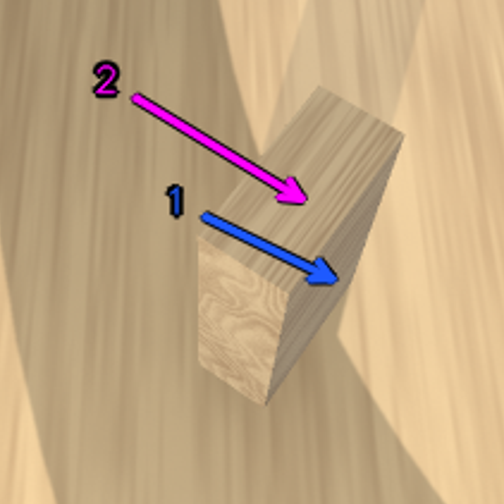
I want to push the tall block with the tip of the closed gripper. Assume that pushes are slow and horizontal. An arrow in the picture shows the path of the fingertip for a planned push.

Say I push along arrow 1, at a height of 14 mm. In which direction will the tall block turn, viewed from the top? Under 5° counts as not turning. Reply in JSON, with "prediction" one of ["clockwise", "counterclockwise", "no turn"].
{"prediction": "clockwise"}

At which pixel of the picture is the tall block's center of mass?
[288, 263]

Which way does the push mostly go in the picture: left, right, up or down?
right

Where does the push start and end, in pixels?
From [205, 216] to [331, 278]
